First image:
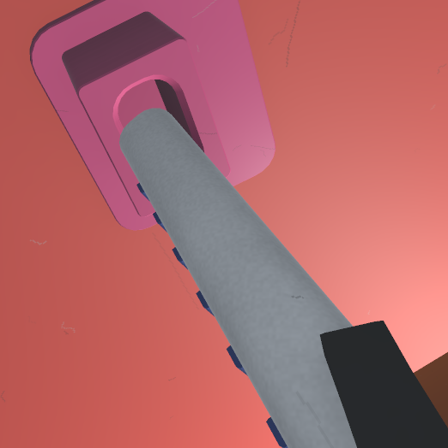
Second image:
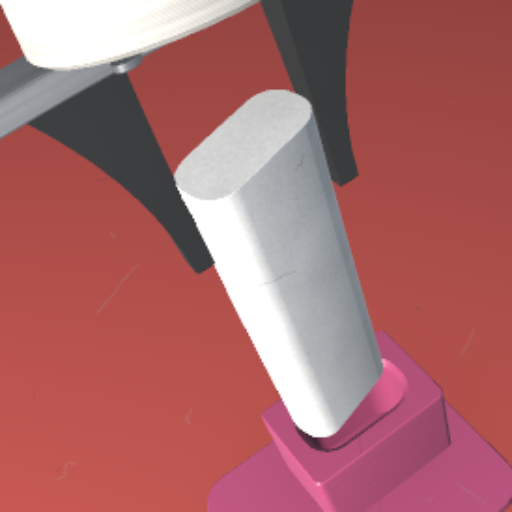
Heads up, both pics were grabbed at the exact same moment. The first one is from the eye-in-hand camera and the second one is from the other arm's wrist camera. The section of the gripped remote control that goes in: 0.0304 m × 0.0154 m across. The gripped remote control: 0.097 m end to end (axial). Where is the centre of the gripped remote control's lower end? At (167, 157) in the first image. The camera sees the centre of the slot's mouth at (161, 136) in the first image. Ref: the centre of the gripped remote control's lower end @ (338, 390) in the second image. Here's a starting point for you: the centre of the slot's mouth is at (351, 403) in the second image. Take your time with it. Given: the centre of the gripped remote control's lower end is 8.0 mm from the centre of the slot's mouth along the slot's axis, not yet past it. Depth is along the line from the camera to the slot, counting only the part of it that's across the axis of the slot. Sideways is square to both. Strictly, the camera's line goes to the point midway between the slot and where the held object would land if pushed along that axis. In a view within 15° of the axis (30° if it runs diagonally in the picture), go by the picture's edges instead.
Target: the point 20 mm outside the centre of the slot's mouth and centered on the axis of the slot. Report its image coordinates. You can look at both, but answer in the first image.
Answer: (185, 170)
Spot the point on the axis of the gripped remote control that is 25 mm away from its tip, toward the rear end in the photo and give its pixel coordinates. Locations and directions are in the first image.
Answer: (204, 209)
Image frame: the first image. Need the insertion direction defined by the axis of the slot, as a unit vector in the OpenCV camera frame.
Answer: [-0.23, -0.52, 0.82]
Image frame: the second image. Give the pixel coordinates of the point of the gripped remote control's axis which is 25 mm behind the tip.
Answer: (319, 343)
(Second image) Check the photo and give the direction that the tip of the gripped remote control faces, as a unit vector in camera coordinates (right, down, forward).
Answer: [0.05, 0.59, 0.80]
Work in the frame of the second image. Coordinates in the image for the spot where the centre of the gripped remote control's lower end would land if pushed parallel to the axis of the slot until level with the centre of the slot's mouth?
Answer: (343, 404)
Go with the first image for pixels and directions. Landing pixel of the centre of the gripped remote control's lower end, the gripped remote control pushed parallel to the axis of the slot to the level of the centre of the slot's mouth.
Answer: (159, 144)
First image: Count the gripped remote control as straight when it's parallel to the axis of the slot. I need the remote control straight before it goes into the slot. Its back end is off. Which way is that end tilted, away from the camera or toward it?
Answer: Away from the camera.
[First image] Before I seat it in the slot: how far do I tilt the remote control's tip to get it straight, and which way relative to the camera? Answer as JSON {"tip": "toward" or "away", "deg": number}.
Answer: {"tip": "away", "deg": 2}
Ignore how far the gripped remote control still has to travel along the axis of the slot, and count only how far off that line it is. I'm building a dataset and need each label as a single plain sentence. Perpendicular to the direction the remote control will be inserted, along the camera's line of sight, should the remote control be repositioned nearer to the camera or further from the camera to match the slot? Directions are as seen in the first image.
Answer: It should be repositioned nearer to the camera.
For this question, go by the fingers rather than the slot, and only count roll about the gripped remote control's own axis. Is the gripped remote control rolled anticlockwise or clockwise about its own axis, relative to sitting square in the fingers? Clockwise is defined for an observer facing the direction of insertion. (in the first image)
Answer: anticlockwise
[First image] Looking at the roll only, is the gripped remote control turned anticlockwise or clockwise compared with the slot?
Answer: anticlockwise
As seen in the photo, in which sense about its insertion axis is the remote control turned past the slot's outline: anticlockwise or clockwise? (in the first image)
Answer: anticlockwise
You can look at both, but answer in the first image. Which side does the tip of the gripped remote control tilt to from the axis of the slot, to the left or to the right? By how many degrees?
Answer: 1° left
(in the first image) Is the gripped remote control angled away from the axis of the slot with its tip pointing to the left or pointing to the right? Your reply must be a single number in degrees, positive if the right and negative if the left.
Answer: -1
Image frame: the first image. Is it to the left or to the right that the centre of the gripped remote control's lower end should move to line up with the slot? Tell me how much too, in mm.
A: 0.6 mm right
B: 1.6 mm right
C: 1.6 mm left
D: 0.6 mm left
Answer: B
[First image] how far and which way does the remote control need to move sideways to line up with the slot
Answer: 1.6 mm right
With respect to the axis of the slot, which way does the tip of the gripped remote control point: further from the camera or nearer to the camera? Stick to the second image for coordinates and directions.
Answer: further
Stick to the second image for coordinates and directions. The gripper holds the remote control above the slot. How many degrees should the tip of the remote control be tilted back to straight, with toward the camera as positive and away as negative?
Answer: +2°
